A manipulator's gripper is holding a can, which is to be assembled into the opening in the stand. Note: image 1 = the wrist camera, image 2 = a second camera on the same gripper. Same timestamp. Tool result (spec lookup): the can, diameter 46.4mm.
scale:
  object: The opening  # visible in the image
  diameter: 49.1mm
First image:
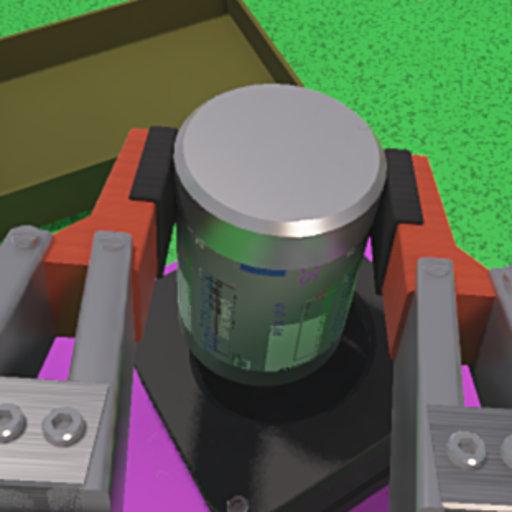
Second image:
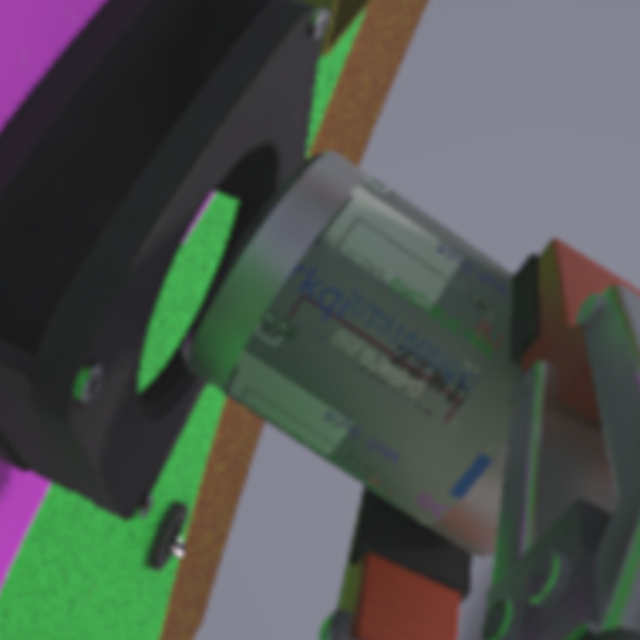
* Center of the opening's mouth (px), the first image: (282, 339)
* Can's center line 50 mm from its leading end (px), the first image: (276, 196)
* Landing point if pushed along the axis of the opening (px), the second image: (230, 245)
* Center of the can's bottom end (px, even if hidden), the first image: (262, 315)
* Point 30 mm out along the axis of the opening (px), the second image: (364, 350)
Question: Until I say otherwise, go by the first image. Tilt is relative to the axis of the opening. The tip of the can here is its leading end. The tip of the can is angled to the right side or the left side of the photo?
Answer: It is angled to the left side.
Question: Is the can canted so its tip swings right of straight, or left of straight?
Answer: Left
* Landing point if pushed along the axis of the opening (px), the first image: (264, 323)
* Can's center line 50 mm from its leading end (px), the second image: (481, 407)
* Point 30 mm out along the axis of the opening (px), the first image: (269, 274)
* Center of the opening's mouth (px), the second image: (211, 283)
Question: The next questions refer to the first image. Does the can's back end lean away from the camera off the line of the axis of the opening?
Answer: No
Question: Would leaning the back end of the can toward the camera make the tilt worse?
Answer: Yes
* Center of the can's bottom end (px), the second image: (252, 254)
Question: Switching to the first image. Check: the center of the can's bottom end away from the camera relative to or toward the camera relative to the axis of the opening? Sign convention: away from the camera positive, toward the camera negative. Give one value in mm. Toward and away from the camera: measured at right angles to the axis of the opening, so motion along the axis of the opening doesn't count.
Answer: 6.6
